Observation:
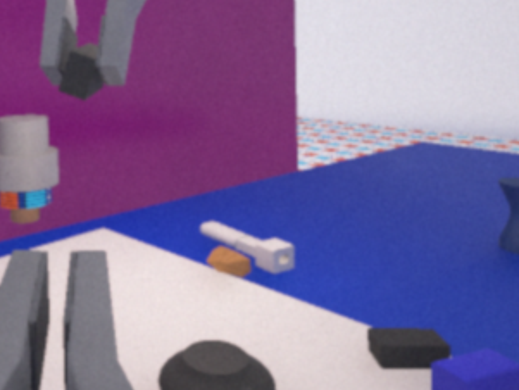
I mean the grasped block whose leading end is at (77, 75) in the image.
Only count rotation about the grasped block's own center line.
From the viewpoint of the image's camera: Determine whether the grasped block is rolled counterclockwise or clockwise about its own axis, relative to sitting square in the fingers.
clockwise
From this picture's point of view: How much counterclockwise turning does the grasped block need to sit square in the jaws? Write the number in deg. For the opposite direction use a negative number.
20
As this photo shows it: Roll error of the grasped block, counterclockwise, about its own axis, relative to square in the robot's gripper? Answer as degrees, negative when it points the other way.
-20
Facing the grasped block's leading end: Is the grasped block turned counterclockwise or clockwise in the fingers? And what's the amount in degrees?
20 degrees clockwise
